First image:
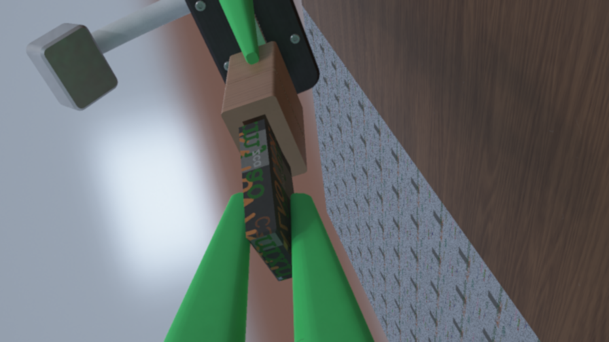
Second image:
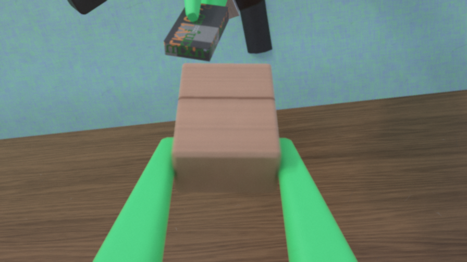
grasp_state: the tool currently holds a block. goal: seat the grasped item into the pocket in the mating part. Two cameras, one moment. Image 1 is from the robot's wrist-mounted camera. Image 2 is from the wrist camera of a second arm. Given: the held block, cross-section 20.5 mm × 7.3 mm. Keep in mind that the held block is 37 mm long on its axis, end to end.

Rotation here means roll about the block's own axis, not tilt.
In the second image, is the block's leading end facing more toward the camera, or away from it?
toward
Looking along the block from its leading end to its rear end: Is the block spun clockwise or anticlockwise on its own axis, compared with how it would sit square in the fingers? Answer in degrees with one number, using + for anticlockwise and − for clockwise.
-21
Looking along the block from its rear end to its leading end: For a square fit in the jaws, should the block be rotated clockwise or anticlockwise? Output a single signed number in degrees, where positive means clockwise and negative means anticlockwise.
21
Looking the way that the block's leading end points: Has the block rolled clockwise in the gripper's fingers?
no
